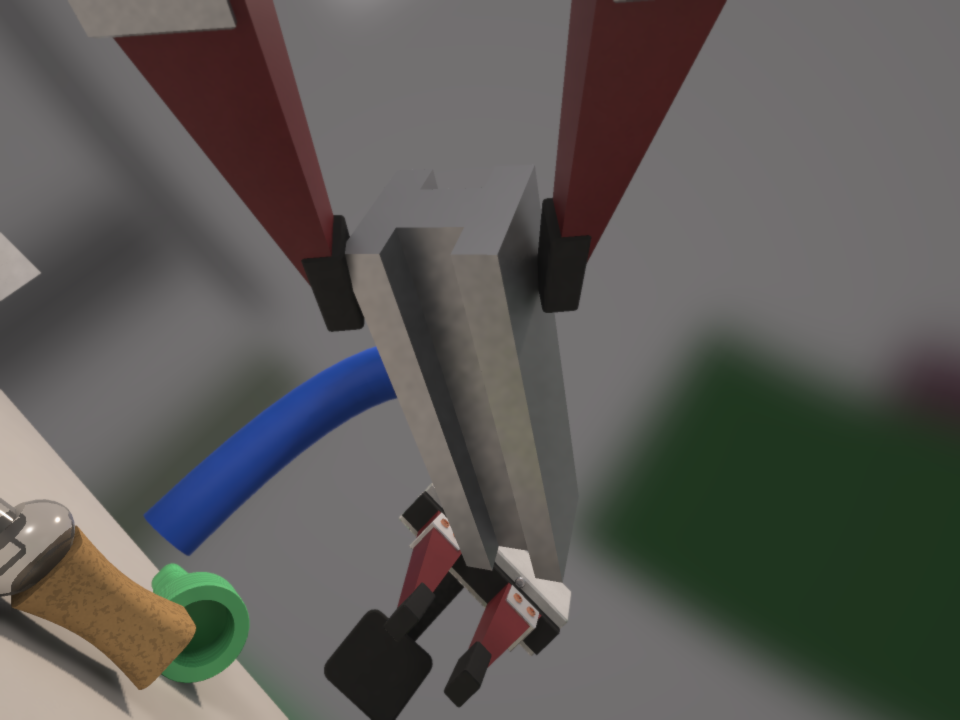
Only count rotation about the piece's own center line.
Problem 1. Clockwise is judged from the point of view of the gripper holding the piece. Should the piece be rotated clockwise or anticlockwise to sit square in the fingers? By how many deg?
21 degrees anticlockwise
